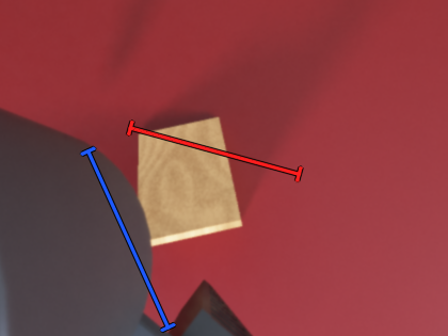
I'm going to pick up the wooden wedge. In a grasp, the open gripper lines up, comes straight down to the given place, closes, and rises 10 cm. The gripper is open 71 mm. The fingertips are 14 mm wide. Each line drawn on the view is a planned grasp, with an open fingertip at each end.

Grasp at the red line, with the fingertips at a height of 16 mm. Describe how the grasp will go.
It slips out as the fingers close.
